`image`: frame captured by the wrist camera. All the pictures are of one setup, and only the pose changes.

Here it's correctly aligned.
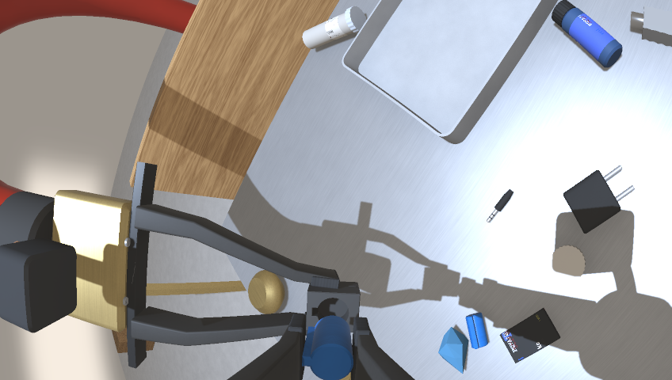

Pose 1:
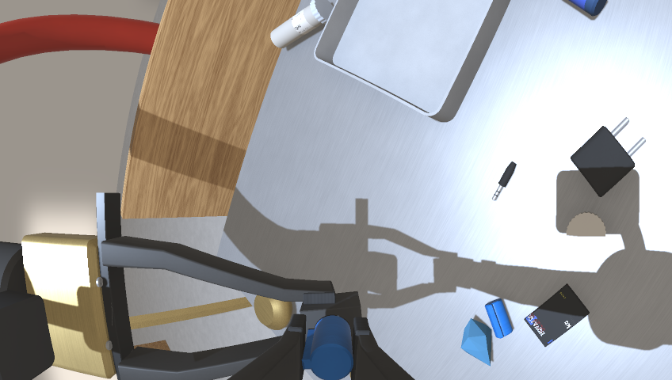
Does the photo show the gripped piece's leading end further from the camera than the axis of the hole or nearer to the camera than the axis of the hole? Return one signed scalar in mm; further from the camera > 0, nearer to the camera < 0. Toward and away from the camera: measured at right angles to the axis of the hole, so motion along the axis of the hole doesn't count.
-0.2

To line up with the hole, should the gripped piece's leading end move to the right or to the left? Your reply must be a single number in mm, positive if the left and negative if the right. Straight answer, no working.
0.0

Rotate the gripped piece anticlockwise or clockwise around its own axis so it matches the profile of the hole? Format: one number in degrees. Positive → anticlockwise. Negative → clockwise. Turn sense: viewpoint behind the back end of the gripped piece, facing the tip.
0

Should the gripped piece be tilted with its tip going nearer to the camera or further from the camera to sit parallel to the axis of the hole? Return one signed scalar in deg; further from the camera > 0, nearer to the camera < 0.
0
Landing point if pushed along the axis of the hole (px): (332, 331)
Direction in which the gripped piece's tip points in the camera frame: [0.01, 0.01, 1.00]

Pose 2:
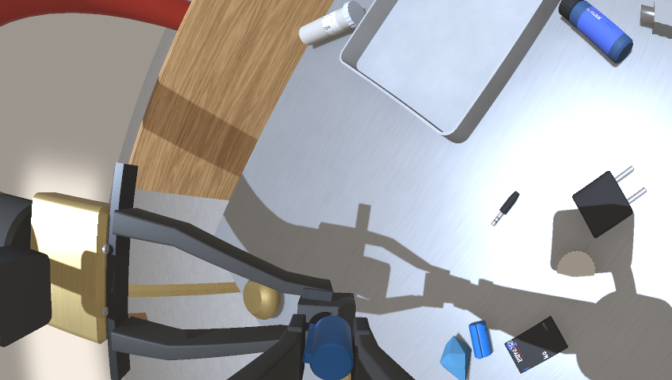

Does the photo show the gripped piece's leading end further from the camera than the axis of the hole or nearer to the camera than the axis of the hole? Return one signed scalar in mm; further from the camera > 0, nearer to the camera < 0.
-1.7

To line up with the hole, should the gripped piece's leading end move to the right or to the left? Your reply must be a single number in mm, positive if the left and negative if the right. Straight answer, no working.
3.1

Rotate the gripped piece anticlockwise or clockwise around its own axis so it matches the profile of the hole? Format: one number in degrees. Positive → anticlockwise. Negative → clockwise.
9

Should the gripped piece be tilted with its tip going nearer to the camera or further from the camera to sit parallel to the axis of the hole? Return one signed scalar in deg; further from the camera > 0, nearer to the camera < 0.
0
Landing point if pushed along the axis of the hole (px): (332, 324)
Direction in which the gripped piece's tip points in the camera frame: [0.00, 0.01, 1.00]

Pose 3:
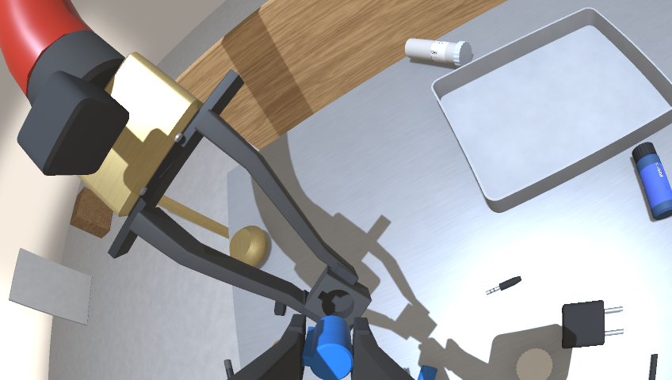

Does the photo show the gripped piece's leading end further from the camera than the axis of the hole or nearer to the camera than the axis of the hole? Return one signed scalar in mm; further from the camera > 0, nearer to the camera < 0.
4.4

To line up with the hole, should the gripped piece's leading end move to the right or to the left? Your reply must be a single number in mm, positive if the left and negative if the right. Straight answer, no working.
-2.5

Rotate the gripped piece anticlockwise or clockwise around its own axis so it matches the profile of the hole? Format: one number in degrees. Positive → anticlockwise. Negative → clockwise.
-29

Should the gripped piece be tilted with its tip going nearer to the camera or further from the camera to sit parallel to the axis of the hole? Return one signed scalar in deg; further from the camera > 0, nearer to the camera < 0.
0
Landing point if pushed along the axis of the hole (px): (332, 313)
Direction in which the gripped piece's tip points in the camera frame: [0.00, 0.01, 1.00]

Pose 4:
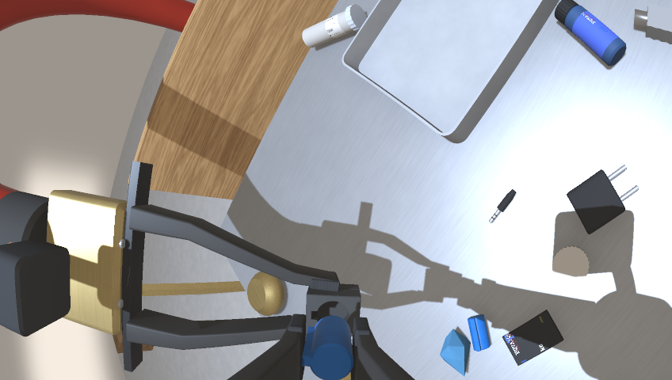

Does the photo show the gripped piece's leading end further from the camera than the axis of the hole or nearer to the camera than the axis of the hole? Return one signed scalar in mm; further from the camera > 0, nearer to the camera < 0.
0.0

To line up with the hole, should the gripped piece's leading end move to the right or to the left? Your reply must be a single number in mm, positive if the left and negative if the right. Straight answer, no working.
0.0

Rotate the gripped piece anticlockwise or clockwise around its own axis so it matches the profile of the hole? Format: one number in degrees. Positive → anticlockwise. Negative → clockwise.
0

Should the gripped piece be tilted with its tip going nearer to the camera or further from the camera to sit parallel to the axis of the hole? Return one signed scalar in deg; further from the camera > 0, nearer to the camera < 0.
0
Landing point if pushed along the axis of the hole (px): (332, 316)
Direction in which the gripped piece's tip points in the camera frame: [0.00, 0.01, 1.00]

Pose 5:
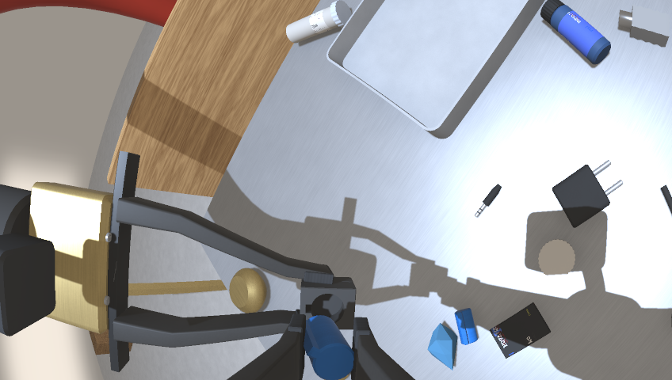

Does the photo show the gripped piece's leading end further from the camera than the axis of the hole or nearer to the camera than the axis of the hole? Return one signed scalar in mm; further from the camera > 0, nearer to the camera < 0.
3.6

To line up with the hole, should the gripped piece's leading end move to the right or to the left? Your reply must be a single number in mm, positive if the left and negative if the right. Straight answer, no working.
-4.8

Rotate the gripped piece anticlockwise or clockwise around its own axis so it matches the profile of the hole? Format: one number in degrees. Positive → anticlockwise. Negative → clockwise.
30

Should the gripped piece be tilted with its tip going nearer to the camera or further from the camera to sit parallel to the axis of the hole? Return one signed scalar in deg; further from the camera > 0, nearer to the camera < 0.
1
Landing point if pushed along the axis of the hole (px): (318, 317)
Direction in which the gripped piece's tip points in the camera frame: [-0.23, 0.00, 0.97]
